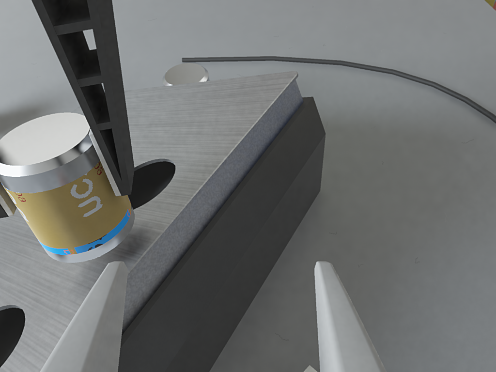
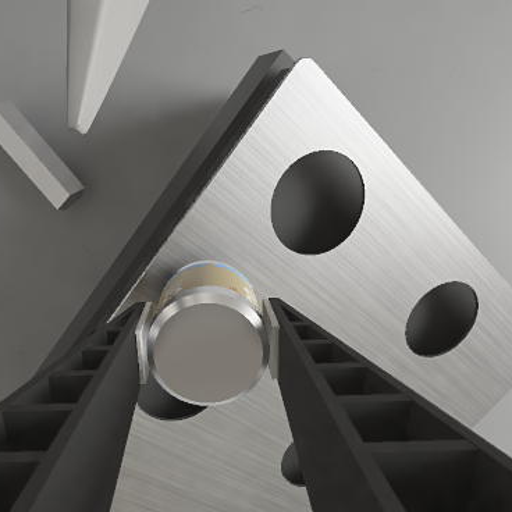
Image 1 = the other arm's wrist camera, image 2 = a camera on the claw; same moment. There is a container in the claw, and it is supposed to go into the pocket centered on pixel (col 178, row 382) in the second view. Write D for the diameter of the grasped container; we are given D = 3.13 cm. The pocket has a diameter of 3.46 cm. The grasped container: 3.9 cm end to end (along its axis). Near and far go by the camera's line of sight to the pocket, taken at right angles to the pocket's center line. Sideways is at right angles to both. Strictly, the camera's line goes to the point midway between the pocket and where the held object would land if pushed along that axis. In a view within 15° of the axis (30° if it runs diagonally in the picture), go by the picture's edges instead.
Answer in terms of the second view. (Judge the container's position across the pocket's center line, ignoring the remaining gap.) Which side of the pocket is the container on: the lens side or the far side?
the lens side
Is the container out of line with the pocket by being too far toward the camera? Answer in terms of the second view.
Yes
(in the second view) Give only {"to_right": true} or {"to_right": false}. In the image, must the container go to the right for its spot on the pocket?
{"to_right": false}
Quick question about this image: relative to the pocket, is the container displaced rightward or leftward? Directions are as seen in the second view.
It's displaced rightward.
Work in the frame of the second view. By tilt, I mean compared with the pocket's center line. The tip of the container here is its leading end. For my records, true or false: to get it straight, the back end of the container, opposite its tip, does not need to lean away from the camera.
False
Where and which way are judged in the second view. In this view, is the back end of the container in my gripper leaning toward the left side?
Yes
